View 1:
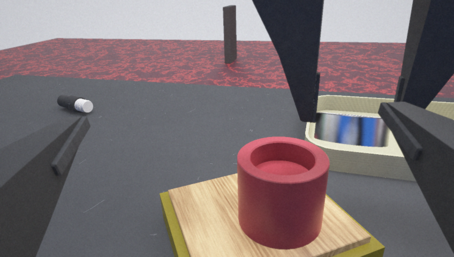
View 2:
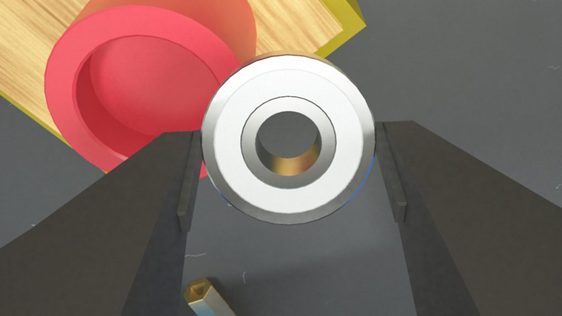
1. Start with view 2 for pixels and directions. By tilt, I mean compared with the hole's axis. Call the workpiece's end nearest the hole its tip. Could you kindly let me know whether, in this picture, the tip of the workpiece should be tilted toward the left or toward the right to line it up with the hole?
The tip should be tilted toward the left.
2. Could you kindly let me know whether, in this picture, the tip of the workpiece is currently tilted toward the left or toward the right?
The tip is tilted toward the right.
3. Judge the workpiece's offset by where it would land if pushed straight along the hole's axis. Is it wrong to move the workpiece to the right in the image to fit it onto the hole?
Yes
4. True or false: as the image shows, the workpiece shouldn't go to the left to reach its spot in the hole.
False
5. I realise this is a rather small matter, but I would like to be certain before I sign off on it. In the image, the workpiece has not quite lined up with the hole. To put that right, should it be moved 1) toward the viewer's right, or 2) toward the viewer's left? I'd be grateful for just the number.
2
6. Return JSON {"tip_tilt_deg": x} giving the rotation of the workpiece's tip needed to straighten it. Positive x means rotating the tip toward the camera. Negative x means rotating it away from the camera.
{"tip_tilt_deg": 20}
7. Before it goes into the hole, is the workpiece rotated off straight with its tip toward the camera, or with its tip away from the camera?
It's rotated with its tip away from the camera.
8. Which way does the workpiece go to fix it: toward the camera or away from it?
Away from the camera, 7.5 mm.
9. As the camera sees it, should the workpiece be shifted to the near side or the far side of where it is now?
the far side
